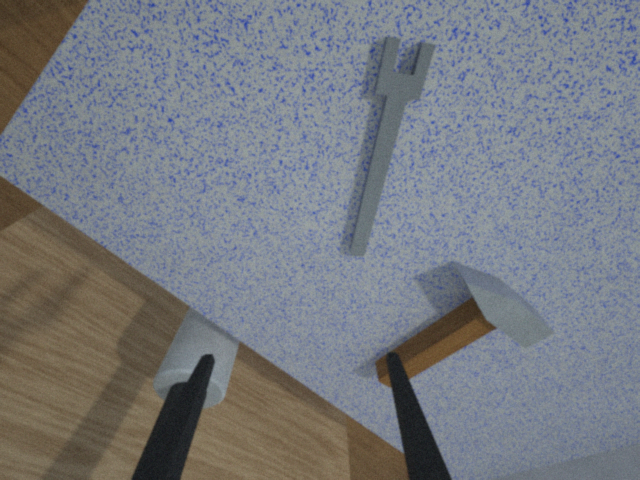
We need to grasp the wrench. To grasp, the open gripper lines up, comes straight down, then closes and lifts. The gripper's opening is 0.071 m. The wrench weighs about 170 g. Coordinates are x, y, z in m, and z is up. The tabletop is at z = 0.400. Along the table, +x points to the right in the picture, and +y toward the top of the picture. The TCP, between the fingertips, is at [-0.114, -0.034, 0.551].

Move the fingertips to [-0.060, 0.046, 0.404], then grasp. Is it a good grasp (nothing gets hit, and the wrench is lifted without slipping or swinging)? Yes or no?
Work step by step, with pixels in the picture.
Open fingertips: [335, 93] and [440, 91]
Their height above the table: 0.004 m
Way in: clear.
The fingers overlap it by 0.004 m from their tips.
Width at the pads: 0.030 m
Once gripped, the pads press on it head-on.
Weight: about 170 g
Center of mass: [380, 158], 0.046 m horizontally from the middle of where it's gripped
The pads can hold that.
Answer: Yes
